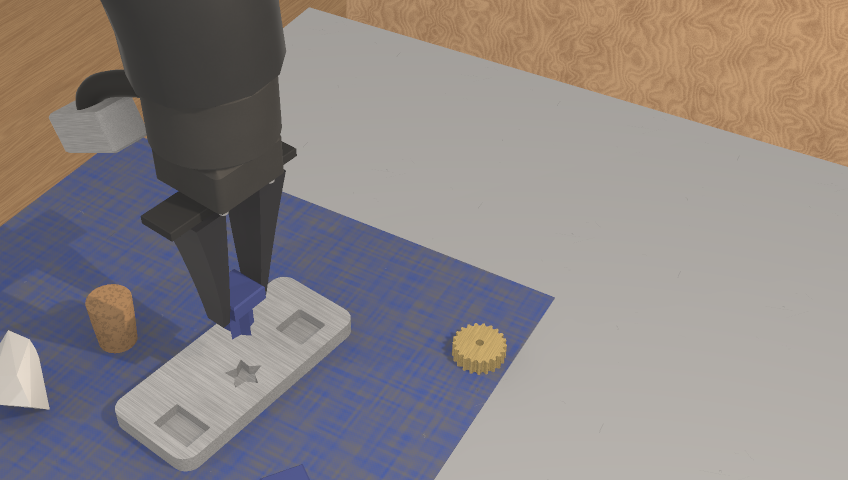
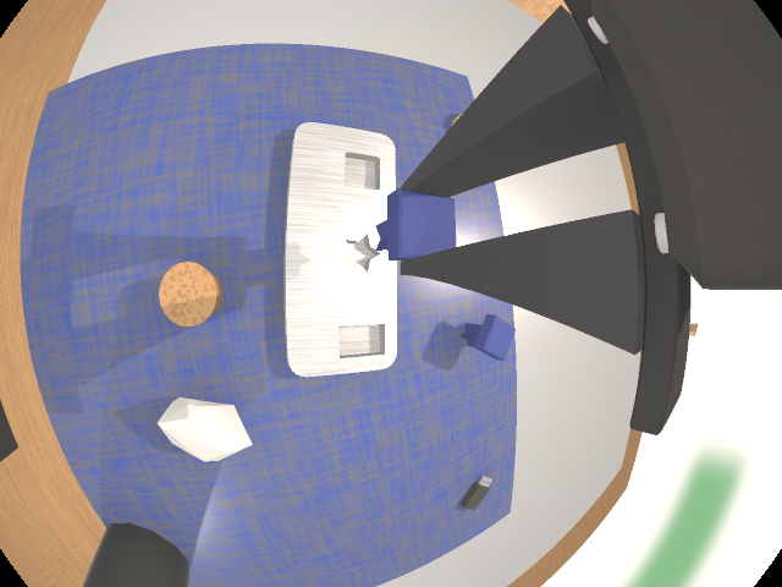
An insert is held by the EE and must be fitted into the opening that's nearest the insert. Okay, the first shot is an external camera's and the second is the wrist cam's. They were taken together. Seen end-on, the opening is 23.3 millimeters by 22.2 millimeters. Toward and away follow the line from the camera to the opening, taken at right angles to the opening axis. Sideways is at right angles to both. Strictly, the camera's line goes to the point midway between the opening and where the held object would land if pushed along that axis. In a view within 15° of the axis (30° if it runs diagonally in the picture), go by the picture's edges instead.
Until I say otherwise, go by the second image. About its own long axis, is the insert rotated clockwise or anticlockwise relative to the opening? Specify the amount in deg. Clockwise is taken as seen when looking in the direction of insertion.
0°
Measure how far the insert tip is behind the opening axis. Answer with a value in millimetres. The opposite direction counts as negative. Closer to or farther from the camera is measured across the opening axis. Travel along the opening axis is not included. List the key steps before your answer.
The second image: tip at [390, 239], opening at [361, 252]
The first image: tip at [239, 329], opening at [243, 373]
Let g be the gap along the axis, d the offset away from the second image's camera, and s the offset downward in the second image
s ≈ -1.1 mm
In the second image it looks 14.6 mm out along the axis: 0.36 g + 0.93 d + 0.01 s = 14.6
In the first image it looks 26.5 mm out along the axis: 0.67 g - 0.35 d - 0.66 s = 26.5
Solving: g = 38.8 mm, d = 0.7 mm
So: 0.7
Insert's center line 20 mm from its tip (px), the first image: [236, 305]
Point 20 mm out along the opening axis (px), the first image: [241, 351]
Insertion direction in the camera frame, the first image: [-0.02, 0.74, 0.67]
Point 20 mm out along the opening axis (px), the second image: [374, 247]
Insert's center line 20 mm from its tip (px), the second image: [411, 231]
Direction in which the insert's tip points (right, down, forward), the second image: [-0.42, -0.01, 0.91]
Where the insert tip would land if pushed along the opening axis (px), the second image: [361, 250]
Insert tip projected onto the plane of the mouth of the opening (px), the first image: [245, 372]
